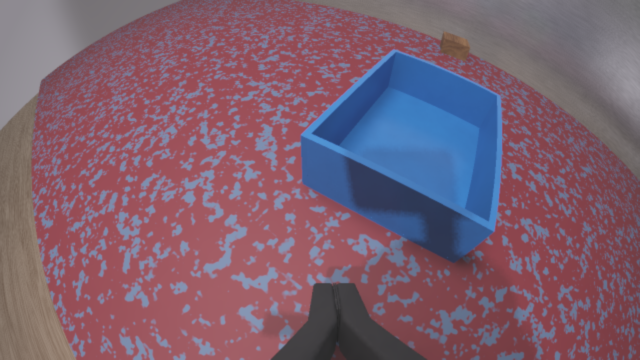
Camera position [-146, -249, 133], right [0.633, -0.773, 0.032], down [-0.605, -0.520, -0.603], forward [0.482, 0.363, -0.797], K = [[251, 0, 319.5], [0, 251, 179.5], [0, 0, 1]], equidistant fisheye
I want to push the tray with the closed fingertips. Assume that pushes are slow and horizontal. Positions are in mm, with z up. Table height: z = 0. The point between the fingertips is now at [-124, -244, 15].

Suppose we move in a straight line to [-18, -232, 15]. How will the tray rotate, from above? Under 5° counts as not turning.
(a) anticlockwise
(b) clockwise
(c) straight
c
